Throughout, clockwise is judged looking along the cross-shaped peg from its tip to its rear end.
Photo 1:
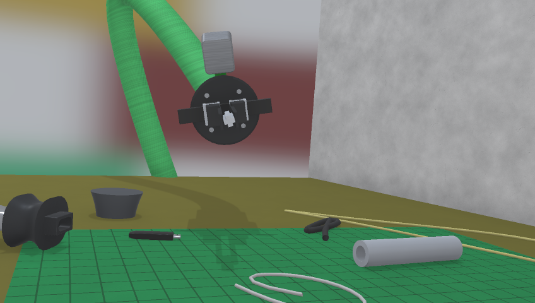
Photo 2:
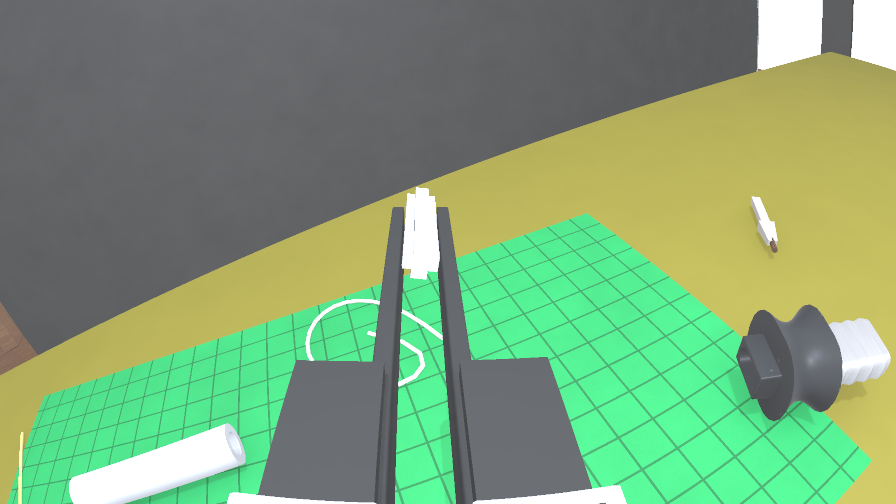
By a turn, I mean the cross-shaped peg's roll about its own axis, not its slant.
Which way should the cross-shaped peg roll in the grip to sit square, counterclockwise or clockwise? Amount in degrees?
8° clockwise

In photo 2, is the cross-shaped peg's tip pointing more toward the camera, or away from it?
Away

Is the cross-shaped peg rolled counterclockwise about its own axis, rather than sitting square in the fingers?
Yes
